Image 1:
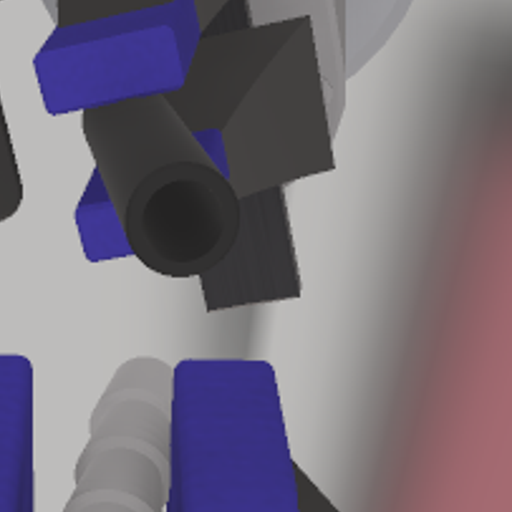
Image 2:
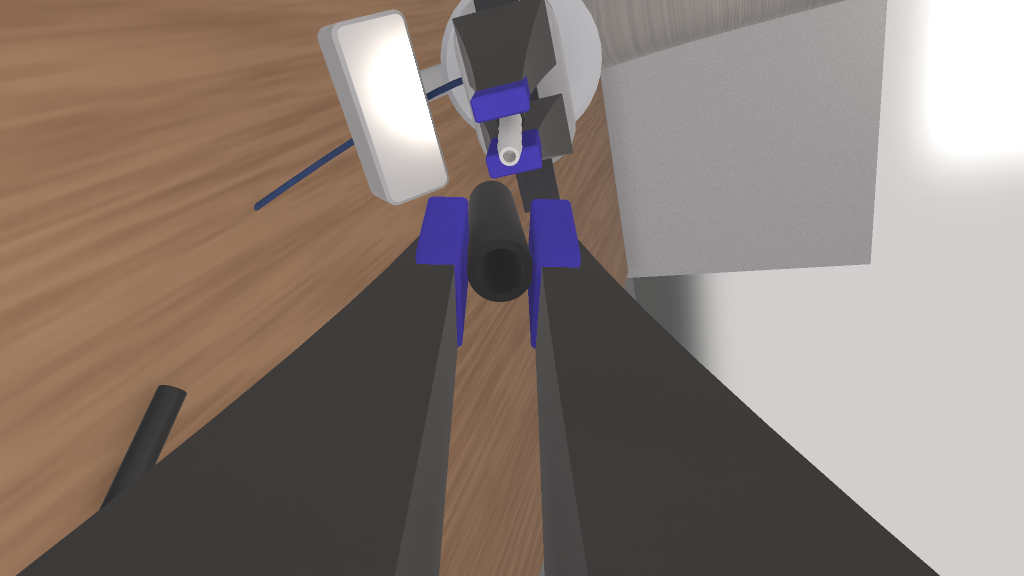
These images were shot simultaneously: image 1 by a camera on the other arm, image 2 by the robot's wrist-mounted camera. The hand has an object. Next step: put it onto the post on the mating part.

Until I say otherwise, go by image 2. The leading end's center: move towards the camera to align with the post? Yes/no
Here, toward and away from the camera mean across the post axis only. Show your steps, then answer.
Image 2: leading end at (491, 202), post at (509, 156)
Image 1: leading end at (183, 221), post at (146, 388)
Let g be the gap along the axis, d the offset away from image 2's camera, and s the offset to the right in image 2
s ≈ -3.3 mm
In image 2 it looks 9.2 mm out along the axis: 0.4 g + 0.92 d + 0.03 s = 9.2
In image 1 it looks -0.3 mm across the axis (right is positive): 0.89 d + 0.46 s = -0.3
Solving: g = 20.1 mm, d = 1.4 mm
=> yes

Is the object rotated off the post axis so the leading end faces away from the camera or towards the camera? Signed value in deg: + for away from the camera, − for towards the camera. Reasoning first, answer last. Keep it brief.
If it were straight, the object would be seen about 28° from end-on
It's seen about 13° from end-on
Its rear end leans 28 - 13 = 15° towards the camera, so its leading end points away from the camera
=> 15

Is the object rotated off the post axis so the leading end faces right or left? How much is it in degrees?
left, 3 degrees

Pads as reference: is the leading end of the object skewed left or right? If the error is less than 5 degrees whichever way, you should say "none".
none
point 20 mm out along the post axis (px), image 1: (176, 266)
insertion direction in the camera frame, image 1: [-0.14, 0.56, -0.82]
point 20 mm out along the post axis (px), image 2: (508, 196)
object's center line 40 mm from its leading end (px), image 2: (500, 269)
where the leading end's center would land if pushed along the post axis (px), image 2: (494, 161)
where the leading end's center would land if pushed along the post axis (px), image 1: (153, 339)

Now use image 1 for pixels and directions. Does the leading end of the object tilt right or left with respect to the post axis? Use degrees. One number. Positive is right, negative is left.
12

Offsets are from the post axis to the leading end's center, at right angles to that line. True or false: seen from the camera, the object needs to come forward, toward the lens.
False

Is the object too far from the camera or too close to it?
Too close to the camera, by 3.6 mm.
